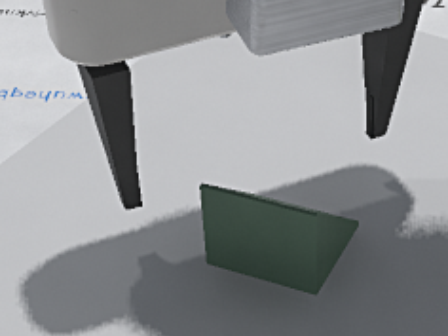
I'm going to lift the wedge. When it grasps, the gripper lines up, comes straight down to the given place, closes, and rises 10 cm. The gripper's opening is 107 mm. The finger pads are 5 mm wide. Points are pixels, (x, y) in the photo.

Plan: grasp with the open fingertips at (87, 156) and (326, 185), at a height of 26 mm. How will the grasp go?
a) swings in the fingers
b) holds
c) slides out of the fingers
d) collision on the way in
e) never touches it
e
